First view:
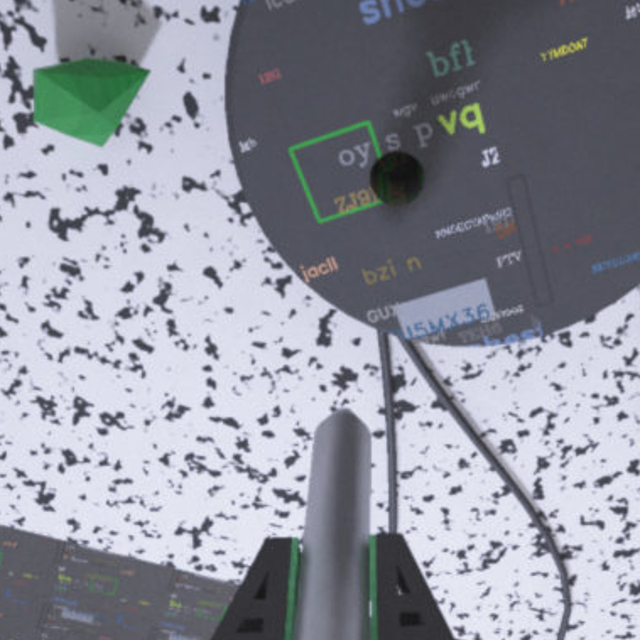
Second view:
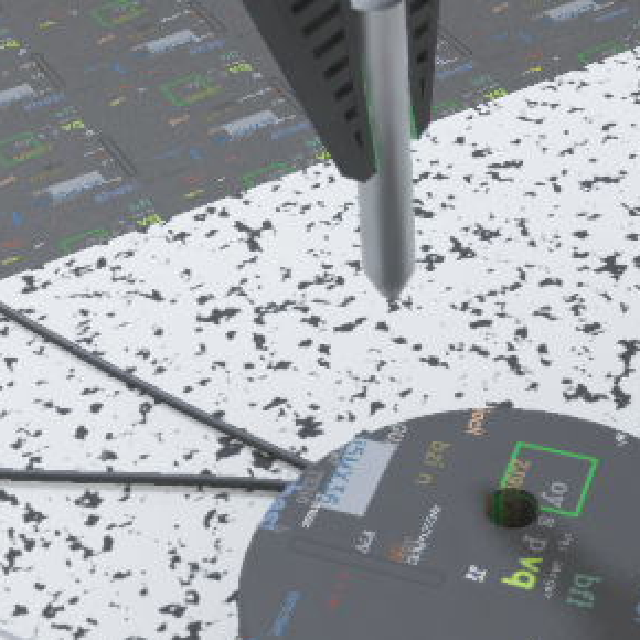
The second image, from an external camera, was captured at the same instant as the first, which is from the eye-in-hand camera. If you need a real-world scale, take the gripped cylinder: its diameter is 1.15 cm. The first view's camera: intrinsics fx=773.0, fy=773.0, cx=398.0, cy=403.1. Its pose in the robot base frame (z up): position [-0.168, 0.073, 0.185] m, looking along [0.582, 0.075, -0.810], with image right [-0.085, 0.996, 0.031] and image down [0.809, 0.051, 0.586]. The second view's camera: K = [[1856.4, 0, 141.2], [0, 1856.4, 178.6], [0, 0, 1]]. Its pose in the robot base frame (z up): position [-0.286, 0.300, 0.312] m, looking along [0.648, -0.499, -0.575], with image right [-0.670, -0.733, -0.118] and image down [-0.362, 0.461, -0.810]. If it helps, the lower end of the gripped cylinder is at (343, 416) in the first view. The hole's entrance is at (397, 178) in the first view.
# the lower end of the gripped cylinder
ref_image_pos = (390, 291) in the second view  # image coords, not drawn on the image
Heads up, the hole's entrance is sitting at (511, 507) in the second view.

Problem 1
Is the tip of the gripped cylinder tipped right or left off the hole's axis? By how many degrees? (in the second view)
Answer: 0 degrees
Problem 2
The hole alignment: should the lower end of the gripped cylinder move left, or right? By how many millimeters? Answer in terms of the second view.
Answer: right, 23.9 mm
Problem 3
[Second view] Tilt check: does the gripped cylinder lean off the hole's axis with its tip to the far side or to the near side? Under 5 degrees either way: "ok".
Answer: ok
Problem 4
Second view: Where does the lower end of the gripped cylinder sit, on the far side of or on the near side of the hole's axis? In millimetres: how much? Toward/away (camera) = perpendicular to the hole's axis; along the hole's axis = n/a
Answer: far side, 32.3 mm
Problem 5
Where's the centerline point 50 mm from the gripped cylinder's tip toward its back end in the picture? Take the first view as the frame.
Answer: (332, 613)
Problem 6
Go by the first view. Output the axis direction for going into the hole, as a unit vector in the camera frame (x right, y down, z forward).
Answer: [-0.03, -0.59, 0.81]
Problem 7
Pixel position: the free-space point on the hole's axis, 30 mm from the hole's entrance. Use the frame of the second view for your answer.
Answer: (511, 401)
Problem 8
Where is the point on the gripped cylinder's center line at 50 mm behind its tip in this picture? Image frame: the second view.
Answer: (380, 95)
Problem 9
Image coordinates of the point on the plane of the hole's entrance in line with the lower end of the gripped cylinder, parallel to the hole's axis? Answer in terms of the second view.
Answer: (396, 403)
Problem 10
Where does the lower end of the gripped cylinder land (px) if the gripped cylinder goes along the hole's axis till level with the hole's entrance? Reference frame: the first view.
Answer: (347, 336)
